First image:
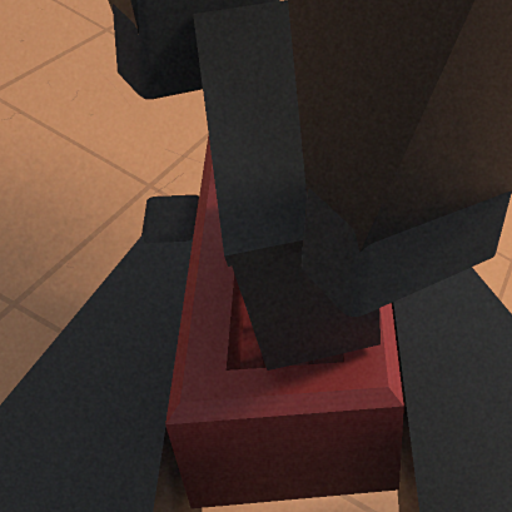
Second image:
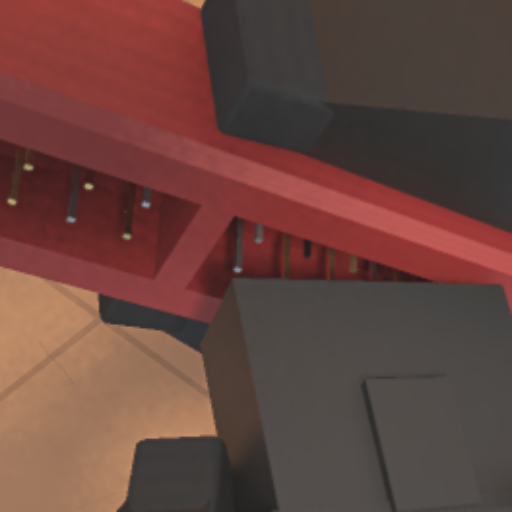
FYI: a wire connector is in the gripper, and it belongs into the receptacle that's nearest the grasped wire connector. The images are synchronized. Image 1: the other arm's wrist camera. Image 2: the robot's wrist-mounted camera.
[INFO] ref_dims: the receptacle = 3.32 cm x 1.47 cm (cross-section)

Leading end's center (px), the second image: [355, 311]
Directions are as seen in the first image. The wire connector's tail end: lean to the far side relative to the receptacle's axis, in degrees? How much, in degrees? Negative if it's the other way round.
-12.9
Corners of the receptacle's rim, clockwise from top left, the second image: [234, 215], [489, 299], [430, 358], [184, 289]
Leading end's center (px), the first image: [303, 249]
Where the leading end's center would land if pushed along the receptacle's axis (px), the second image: [354, 283]
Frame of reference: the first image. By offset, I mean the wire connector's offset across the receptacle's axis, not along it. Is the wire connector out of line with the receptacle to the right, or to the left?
right
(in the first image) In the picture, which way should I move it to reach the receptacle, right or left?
left
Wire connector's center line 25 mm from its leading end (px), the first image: [281, 133]
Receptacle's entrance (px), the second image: [342, 294]
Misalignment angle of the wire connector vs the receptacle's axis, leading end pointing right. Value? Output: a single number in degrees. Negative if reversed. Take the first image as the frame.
3.4
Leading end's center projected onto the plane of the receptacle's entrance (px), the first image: [304, 270]
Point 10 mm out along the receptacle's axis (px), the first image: [282, 218]
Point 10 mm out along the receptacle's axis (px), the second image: [343, 361]
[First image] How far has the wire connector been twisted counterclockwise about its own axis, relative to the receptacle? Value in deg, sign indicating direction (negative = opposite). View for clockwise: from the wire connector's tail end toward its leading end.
8.3
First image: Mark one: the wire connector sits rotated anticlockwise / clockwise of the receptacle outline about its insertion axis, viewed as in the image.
anticlockwise
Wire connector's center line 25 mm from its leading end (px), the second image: [401, 504]
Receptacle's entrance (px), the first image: [287, 269]
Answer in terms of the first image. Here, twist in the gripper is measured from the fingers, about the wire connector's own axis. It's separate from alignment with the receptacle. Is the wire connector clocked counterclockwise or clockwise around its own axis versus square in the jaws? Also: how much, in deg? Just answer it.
Clockwise, 24.8°
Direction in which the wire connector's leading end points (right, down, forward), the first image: [-0.02, 0.59, 0.80]
